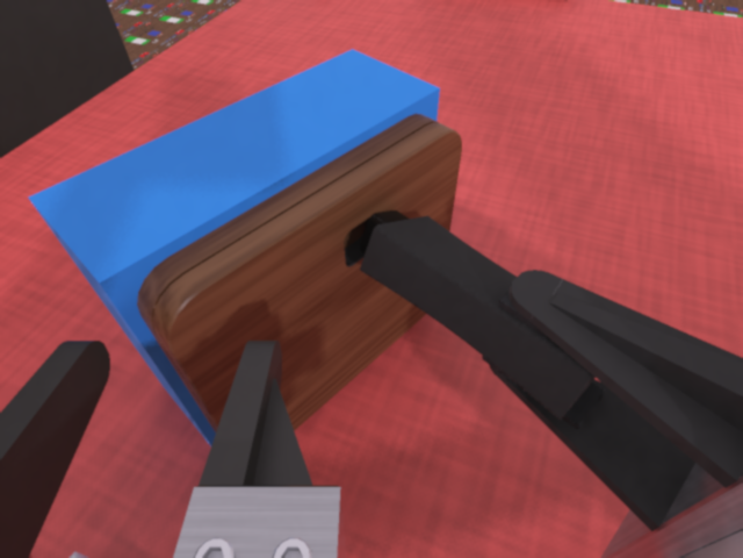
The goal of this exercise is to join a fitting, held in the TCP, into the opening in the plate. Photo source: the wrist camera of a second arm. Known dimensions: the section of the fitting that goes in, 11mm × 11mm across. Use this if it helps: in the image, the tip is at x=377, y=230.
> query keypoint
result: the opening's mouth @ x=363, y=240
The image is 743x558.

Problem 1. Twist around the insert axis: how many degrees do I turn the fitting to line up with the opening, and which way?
27°, counterclockwise

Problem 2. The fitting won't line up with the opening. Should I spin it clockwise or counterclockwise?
Spin it 27° counterclockwise.

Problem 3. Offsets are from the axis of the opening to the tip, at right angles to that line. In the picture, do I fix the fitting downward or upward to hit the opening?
Fix it downward in the picture.

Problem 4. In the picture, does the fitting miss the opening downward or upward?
It misses upward in the picture.

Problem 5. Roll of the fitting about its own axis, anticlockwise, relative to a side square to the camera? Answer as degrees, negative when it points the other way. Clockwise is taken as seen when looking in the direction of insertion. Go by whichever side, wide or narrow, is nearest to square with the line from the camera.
27

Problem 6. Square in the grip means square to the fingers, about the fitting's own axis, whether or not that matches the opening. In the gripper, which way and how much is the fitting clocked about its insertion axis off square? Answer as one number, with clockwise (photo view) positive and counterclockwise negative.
27°

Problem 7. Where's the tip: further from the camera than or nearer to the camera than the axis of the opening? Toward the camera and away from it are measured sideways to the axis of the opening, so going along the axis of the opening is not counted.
Further

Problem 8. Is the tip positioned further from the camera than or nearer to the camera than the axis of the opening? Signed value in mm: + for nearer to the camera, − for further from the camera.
-3

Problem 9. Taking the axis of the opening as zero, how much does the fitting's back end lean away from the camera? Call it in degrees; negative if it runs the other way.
0

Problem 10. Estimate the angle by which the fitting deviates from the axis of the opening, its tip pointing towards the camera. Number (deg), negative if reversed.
0
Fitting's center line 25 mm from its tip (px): x=457, y=283
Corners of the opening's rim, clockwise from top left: x=344, y=235, x=379, y=211, x=379, y=245, x=347, y=269
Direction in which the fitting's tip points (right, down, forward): [-0.71, -0.53, 0.47]
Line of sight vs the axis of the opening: 59 degrees

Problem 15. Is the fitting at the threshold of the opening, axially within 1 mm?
Yes
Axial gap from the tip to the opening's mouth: 0 mm
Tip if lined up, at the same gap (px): x=363, y=240
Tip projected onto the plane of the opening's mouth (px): x=377, y=229
